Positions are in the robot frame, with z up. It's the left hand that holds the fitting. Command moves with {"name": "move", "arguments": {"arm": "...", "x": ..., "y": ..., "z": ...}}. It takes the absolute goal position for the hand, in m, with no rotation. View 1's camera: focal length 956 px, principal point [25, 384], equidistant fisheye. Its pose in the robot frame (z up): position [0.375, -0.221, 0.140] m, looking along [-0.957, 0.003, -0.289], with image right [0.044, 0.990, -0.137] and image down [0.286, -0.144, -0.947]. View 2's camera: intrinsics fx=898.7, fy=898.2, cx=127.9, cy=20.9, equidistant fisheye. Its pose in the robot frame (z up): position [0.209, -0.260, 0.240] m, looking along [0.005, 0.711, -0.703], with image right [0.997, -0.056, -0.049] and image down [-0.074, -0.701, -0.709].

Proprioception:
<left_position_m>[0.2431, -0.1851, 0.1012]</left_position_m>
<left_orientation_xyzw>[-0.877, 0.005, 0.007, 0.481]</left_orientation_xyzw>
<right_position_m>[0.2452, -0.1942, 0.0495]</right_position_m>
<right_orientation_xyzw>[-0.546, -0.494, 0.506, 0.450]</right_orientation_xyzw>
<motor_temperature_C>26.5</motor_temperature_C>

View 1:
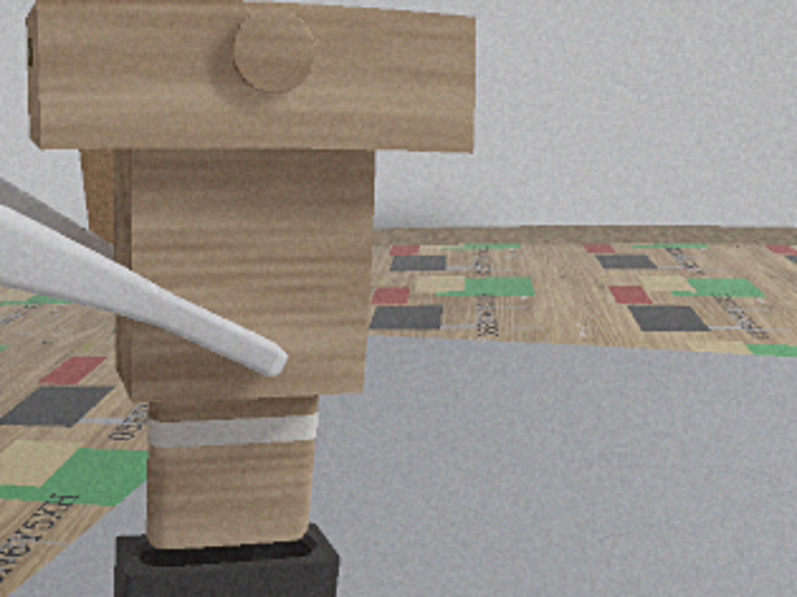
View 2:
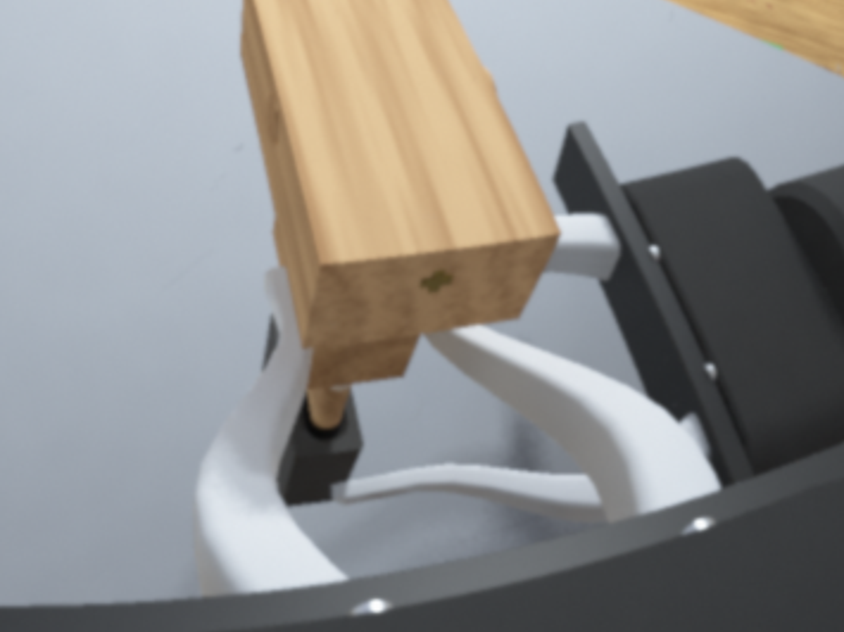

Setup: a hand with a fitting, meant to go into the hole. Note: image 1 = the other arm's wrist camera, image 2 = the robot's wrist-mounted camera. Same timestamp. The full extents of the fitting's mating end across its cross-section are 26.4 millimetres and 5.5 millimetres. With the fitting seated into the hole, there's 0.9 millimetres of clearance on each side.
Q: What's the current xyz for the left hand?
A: [0.2431, -0.1851, 0.1012]

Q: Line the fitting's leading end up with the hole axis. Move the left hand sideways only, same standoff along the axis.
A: {"name": "move", "arguments": {"arm": "left", "x": 0.2431, "y": -0.1851, "z": 0.1012}}

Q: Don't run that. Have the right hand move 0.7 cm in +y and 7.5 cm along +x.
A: {"name": "move", "arguments": {"arm": "right", "x": 0.3202, "y": -0.1872, "z": 0.0495}}
